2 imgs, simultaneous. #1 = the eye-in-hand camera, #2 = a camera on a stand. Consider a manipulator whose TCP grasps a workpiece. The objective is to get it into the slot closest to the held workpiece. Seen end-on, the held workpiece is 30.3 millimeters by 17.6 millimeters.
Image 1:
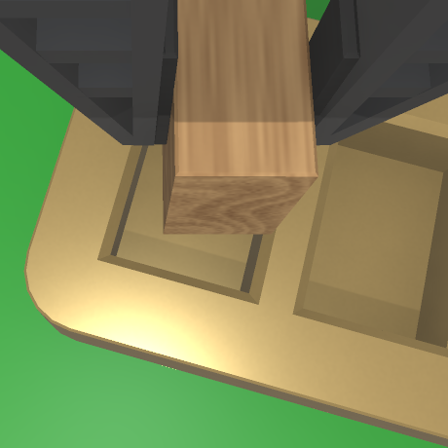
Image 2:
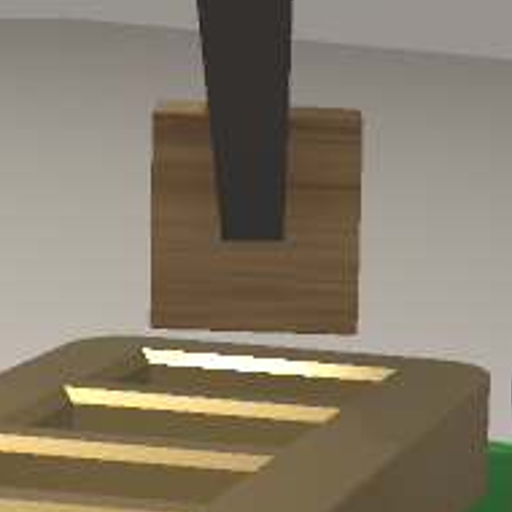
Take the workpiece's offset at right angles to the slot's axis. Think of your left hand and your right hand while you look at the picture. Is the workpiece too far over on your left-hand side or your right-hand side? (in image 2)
It's too far over on the right-hand side.
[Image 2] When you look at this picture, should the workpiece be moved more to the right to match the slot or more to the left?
left
